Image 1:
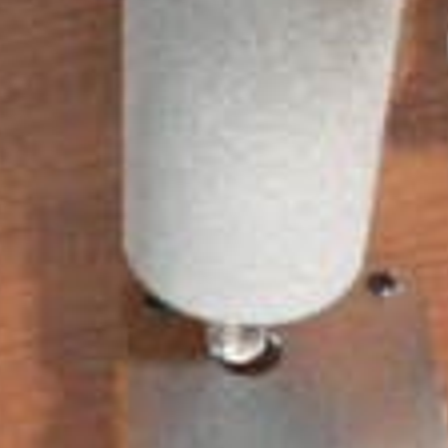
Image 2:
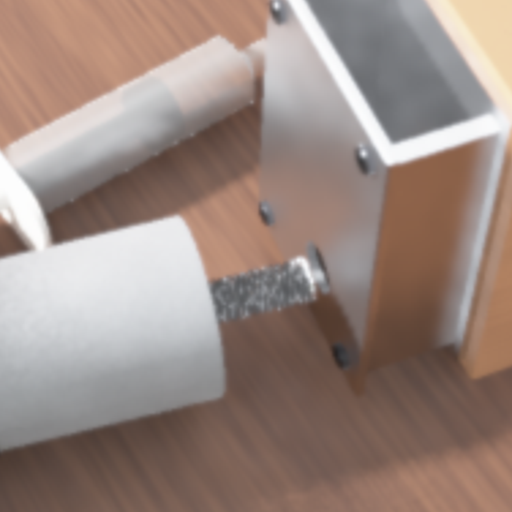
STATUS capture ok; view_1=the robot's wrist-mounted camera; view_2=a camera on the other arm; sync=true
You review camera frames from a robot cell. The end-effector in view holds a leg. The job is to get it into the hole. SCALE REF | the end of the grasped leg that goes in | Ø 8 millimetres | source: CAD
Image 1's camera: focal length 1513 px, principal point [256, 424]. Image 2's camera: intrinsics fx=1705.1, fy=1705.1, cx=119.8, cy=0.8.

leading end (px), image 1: [236, 339]
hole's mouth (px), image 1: [249, 351]
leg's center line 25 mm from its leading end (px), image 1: [246, 204]
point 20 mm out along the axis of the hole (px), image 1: [244, 248]
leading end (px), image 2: [307, 279]
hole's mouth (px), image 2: [317, 267]
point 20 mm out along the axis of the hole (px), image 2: [209, 302]
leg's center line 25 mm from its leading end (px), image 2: [166, 313]
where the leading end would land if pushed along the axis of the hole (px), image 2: [322, 274]
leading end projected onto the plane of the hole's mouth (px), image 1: [236, 352]
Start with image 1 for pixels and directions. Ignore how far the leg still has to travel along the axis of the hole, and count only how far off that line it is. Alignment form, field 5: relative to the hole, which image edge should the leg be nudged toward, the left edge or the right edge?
Right edge
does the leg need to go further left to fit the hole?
no
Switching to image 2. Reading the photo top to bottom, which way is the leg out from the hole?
Toward the bottom
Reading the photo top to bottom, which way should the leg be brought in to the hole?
Toward the top
